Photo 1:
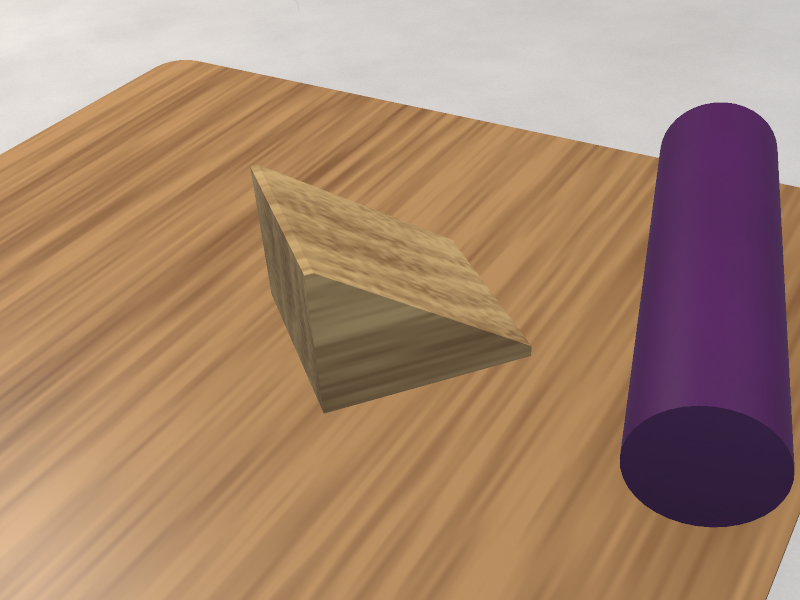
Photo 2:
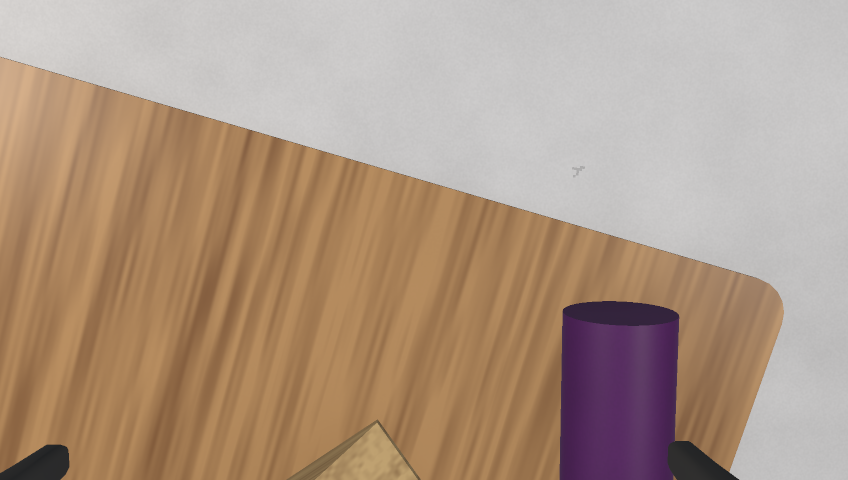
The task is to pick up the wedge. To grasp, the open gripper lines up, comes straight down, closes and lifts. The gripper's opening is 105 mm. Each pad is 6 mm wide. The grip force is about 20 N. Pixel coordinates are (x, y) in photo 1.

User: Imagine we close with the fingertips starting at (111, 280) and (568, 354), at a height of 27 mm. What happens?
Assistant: It slips out as the fingers close.
